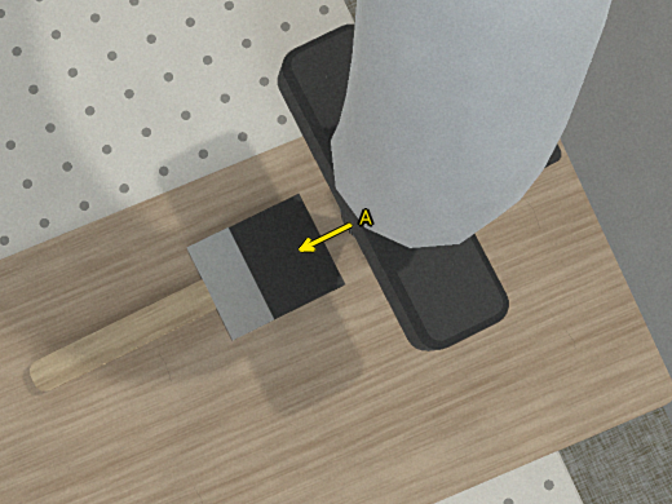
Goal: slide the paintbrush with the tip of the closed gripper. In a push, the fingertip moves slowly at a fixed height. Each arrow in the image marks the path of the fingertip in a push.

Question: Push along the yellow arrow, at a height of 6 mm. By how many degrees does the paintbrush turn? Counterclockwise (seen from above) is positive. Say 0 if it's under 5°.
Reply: 0

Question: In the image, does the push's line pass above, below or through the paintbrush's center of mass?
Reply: Through it

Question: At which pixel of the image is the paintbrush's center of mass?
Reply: (213, 292)

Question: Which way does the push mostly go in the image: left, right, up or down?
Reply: left

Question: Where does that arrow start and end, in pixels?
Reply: From (349, 225) to (301, 249)
